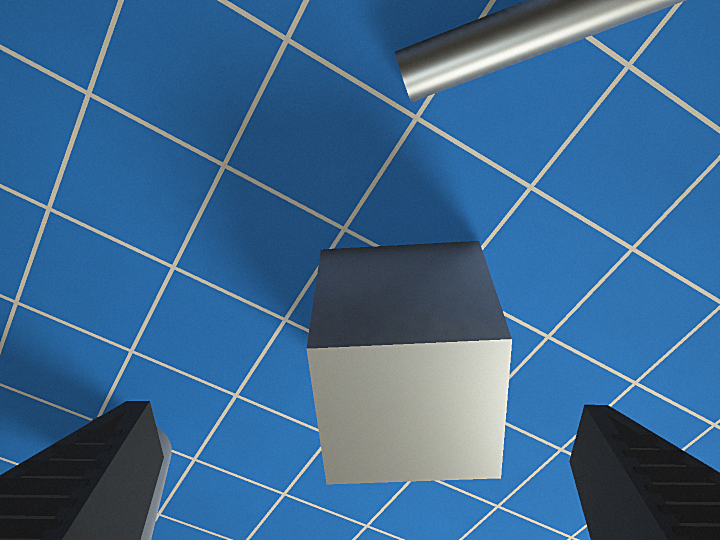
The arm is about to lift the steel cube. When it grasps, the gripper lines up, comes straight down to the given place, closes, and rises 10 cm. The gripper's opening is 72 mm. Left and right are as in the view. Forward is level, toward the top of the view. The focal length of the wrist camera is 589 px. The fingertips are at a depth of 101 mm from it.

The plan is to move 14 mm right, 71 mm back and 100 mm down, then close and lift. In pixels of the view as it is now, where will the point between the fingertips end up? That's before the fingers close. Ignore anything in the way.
(401, 367)

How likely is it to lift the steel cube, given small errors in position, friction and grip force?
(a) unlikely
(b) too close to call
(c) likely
b

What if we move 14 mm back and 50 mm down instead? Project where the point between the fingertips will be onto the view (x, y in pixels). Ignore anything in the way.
(366, 325)

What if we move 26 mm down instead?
(366, 338)

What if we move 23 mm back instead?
(365, 517)

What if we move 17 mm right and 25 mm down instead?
(449, 342)

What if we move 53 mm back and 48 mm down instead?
(365, 436)

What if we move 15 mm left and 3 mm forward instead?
(277, 417)

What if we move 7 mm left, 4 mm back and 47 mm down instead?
(337, 296)

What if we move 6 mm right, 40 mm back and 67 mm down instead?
(386, 360)
